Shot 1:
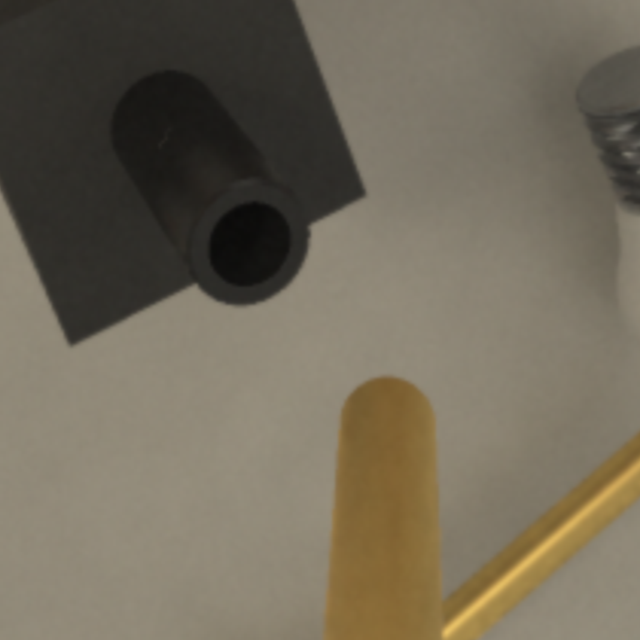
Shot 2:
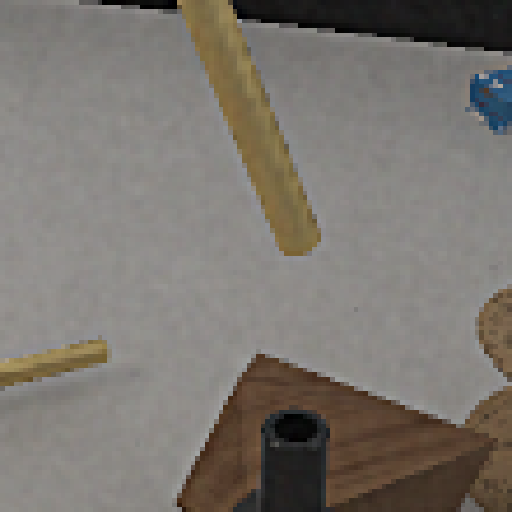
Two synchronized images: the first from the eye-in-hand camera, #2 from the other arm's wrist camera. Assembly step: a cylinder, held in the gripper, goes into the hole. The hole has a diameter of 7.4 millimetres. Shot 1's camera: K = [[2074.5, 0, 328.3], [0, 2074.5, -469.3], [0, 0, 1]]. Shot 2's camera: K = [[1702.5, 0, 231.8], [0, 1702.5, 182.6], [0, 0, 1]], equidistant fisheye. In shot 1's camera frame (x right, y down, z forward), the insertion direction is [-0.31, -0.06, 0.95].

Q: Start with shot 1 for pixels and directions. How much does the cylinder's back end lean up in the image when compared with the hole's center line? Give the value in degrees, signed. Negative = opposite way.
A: 4
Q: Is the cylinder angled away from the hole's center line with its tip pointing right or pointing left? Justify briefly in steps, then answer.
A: Tip at (387, 420)
20 mm back along its center line: (384, 559)
If it were straight, that would be at (499, 574)
The difference has a component of 109.0 px left
At about 15.8 px/mm, that's 109.0 / 15.8 = 6.9 mm
Its back end leans asin(6.9 / 20) = 20° that way, so its tip points right
=> Right
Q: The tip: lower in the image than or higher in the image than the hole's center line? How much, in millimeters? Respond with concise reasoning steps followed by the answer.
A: Tip at (387, 420), hole at (249, 244)
Gap along the axis ≈ 34.3 mm
Pushed straight in, it lands at (251, 232)
Its miss has a component of 11.9 px up in the image
Scale that way ≈ 11.46 px/mm
Offset = 11.9 / 11.46 = 1.0 mm
=> 1.0 mm higher
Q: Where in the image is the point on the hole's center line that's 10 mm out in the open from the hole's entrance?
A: (283, 292)
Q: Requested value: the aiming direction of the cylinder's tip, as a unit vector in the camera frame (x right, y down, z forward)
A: [0.04, 0.01, 1.00]
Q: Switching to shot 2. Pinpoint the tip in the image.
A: (301, 244)
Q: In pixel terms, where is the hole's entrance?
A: (295, 427)
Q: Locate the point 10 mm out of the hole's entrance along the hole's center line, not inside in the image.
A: (298, 378)
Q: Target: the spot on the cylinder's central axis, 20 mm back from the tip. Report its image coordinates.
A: (260, 143)
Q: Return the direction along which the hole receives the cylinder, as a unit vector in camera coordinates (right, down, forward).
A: [-0.02, 0.86, 0.51]
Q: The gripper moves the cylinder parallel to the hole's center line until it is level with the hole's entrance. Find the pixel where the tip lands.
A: (292, 424)
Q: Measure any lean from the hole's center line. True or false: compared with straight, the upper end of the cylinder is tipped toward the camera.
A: True
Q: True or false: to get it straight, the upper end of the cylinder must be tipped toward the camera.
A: False
